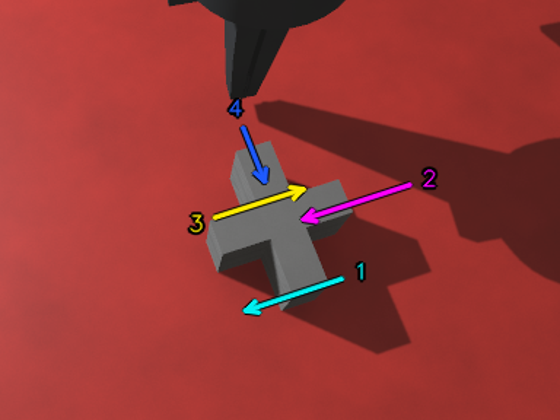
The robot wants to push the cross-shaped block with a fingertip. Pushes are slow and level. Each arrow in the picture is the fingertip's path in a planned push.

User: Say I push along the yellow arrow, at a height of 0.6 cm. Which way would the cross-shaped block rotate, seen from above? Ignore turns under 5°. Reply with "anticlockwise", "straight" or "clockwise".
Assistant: clockwise
